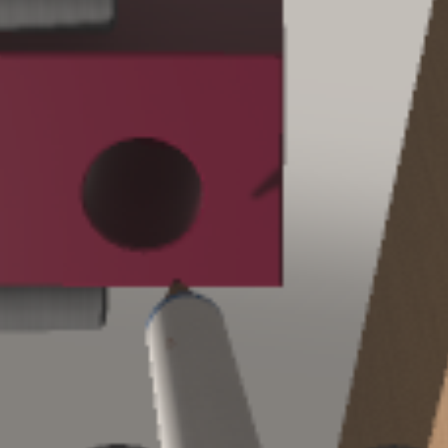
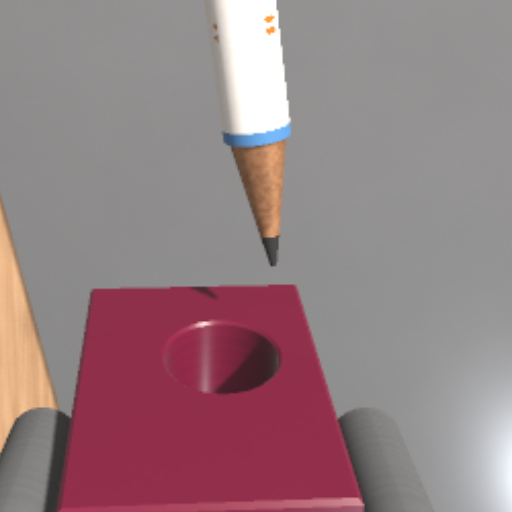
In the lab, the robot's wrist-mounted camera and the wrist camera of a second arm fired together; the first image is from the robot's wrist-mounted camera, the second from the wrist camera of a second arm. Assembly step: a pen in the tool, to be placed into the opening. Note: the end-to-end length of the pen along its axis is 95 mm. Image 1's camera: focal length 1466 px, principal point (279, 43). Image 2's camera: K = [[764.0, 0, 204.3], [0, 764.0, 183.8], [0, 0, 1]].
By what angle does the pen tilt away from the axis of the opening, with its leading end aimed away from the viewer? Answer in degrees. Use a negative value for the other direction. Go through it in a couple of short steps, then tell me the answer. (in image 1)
Leading end at (176, 282)
30 mm back along its center line: (193, 368)
If it were straight, that would be at (159, 409)
The difference has a component of 42.9 px toward the viewer
At about 8.75 px/mm, that's 42.9 / 8.75 = 4.9 mm
Its rear end leans asin(4.9 / 30) = 9° that way, so its leading end points away from the viewer
=> 9
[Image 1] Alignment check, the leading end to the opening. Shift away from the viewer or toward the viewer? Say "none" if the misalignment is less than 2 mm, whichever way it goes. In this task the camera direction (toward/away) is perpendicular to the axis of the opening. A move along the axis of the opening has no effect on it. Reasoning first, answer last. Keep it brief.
Image 1: leading end at (176, 282), opening at (143, 194)
Image 2: leading end at (273, 264), opening at (221, 354)
Let g be the gap along the axis, d the offset away from image 1's camera, and s the offset to the right in image 1
s ≈ 5.8 mm
In image 1 it looks 9.7 mm out along the axis: 0.38 g + 0.92 d - 0.04 s = 9.7
In image 2 it looks 12.0 mm out along the axis: 0.8 g - 0.05 d + 0.59 s = 12.0
Solving: g = 11.1 mm, d = 6.2 mm
=> toward
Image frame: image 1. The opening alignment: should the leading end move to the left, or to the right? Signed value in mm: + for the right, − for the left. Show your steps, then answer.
Leading end at (176, 282), opening at (143, 194)
Gap along the axis ≈ 10.9 mm
Pushed straight in, it lands at (180, 246)
Its miss has a component of 45.3 px to the right
Scale that way ≈ 7.77 px/mm
Offset = 45.3 / 7.77 = 5.8 mm
=> -5.8
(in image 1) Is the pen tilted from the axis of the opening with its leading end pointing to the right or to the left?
left
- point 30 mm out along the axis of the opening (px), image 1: (122, 298)
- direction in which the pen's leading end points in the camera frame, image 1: [-0.13, -0.13, 0.98]
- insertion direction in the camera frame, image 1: [-0.01, -0.28, 0.96]
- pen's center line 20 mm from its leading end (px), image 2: (255, 121)
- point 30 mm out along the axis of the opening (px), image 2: (226, 145)
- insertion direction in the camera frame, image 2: [-0.01, 0.91, 0.41]
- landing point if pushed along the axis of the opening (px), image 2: (270, 332)
